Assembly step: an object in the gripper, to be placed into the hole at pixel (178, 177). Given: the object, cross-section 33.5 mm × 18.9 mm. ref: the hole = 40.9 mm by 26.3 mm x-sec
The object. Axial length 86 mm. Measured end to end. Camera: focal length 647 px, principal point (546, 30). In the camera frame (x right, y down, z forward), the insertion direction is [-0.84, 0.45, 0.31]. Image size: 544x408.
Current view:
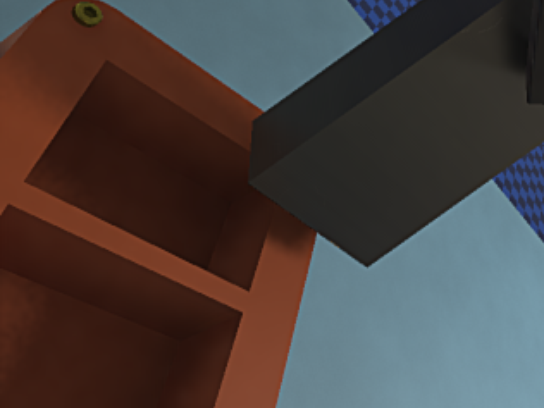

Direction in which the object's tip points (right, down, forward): [-0.81, 0.58, 0.01]
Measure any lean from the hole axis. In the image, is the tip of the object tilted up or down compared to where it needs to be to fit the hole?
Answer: down
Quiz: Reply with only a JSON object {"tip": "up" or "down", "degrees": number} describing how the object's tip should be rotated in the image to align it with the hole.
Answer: {"tip": "up", "degrees": 7.0}
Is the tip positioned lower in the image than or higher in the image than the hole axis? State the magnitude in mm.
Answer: 15.1 mm lower
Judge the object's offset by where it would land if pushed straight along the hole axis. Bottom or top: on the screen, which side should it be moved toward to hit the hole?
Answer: top
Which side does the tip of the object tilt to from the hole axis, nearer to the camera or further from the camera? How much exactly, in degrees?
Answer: 17.7° nearer
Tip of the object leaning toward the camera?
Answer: Yes
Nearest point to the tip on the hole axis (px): (198, 165)
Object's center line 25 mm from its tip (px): (407, 125)
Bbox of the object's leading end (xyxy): [248, 125, 363, 265]
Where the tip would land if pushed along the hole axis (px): (290, 206)
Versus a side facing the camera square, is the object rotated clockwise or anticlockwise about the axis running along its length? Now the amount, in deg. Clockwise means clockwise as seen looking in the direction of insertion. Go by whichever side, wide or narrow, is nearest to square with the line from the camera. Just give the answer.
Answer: 34.9° anticlockwise
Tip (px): (308, 196)
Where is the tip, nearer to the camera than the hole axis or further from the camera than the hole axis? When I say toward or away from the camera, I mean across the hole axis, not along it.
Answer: Further
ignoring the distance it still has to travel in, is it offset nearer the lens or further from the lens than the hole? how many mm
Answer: further from the lens, 19.6 mm
